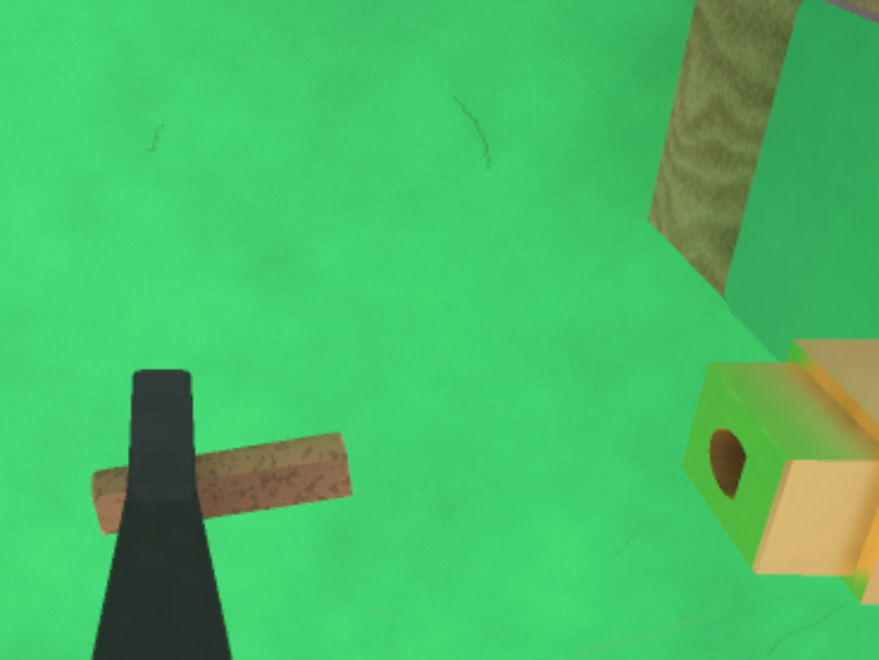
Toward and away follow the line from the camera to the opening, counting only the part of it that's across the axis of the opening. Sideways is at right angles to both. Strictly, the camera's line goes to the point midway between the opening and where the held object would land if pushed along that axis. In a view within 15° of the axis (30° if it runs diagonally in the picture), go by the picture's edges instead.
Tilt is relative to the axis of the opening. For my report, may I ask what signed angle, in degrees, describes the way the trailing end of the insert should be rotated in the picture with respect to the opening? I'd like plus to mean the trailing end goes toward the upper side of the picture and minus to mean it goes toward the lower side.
+9°
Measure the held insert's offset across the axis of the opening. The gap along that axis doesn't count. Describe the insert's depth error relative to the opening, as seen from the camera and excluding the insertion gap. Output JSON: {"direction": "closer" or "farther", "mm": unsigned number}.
{"direction": "farther", "mm": 6}
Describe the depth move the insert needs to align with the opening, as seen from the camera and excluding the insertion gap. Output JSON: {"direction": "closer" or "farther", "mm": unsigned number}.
{"direction": "closer", "mm": 6}
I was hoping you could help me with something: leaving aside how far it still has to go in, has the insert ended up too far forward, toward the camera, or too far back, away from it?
back
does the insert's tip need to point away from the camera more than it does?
yes
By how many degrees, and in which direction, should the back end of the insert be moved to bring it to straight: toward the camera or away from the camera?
5°, toward the camera
